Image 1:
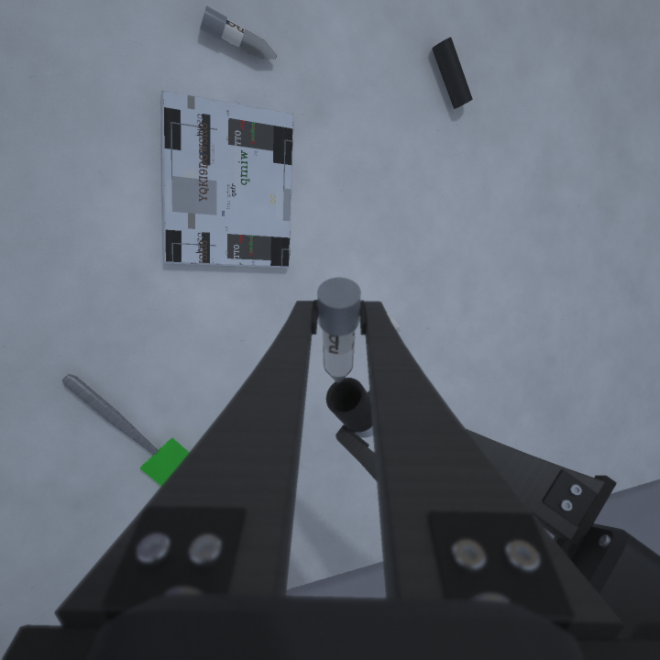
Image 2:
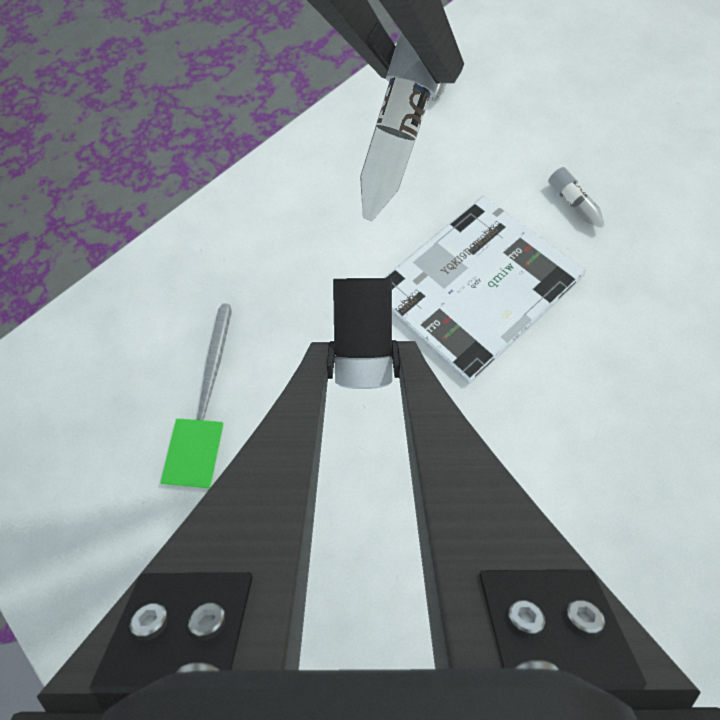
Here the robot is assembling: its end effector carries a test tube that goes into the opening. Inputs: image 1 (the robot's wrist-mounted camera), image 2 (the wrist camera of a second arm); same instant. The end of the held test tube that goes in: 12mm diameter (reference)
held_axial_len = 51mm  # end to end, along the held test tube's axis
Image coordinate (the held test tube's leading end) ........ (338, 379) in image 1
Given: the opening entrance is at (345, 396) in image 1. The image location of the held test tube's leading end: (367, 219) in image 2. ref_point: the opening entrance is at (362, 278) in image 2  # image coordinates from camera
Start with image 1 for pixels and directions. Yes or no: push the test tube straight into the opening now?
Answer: No. Swing the test tube's rear end 19 degrees to the left and 9 degrees toward the bottom of the picture, pivoting on its tip. Shift the test tube 2.7 mm to the left. Then slide it straight in.
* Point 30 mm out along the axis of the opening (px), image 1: (321, 367)
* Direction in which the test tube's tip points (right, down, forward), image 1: [0.01, 0.65, 0.76]
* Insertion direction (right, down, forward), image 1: [0.34, 0.49, 0.80]
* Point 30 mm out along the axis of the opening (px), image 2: (361, 177)
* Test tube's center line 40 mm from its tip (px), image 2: (413, 76)
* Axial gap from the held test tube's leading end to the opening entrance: 17.3 mm
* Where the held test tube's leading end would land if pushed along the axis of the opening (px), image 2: (368, 278)
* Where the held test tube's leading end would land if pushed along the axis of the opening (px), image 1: (350, 395)
